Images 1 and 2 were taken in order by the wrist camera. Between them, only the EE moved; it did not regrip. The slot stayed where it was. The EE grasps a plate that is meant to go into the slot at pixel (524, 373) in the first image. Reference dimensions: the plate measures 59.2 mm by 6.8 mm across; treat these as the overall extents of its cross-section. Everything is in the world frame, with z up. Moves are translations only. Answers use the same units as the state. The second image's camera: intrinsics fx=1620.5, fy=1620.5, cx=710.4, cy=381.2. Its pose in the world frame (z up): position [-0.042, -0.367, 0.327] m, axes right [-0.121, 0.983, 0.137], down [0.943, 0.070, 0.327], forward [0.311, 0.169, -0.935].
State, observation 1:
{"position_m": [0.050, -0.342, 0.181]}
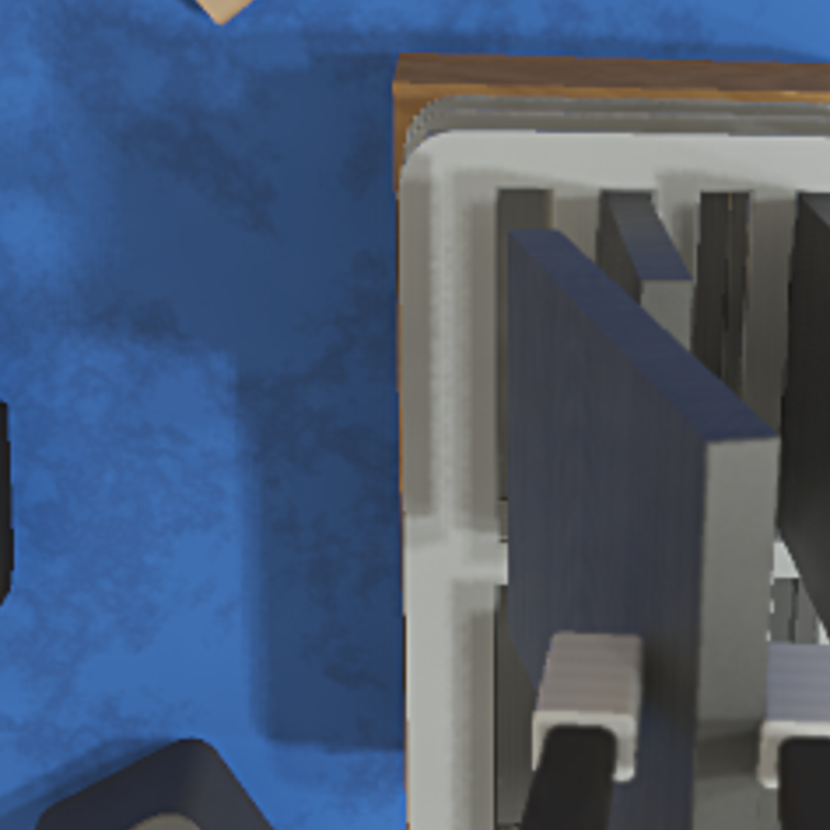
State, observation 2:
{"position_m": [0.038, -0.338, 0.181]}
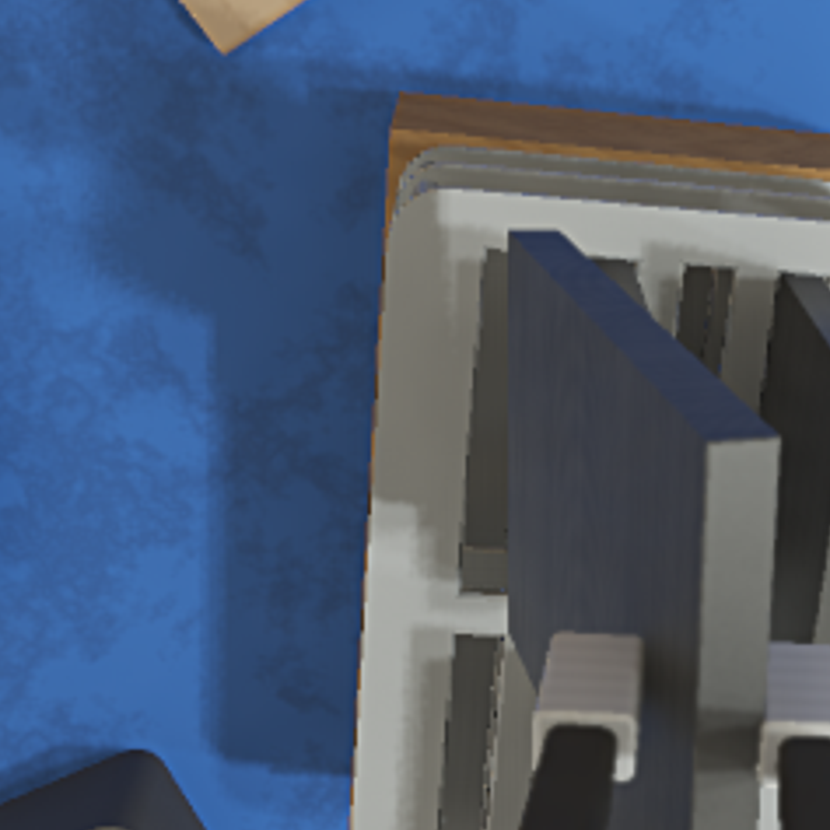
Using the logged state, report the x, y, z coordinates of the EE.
[0.038, -0.338, 0.181]
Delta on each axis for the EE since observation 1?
[-0.012, 0.004, 0.000]
